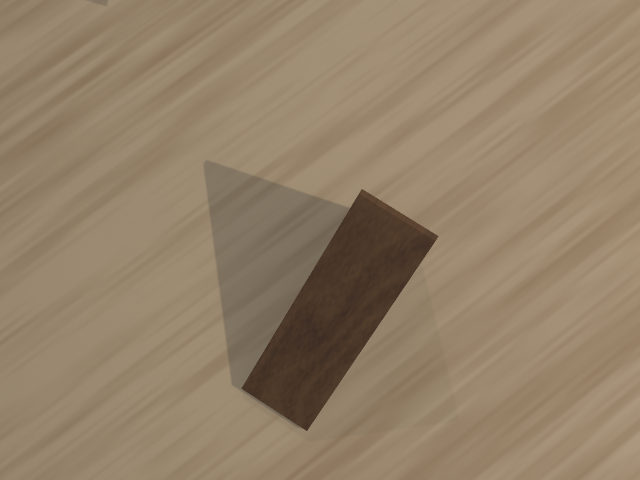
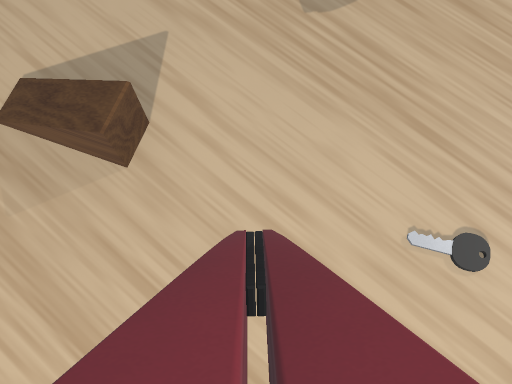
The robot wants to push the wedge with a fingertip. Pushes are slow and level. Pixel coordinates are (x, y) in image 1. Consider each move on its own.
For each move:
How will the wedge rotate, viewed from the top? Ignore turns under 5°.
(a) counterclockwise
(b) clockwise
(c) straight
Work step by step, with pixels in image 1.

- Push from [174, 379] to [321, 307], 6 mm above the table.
Center of mass: [349, 290]
Looking along the push, its line passes 1 mm right of the center of mass.
The fingertip meets that side 58° from head-on, so it slides along it, and the force ends up right of the center of mass.
That turns it counterclockwise.
Answer: a

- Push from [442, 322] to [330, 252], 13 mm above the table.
Center of mass: [349, 290]
Looking along the push, its line passes 9 mm right of the center of mass.
Pushing on the right turns it counterclockwise.
Answer: a

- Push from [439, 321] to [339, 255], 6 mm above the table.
Center of mass: [349, 290]
Looking along the push, its line passes 10 mm right of the center of mass.
Pushing on the right turns it counterclockwise.
Answer: a

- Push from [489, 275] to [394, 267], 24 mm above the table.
Center of mass: [349, 290]
Looking along the push, its line passes 10 mm right of the center of mass.
Pushing on the right turns it counterclockwise.
Answer: a
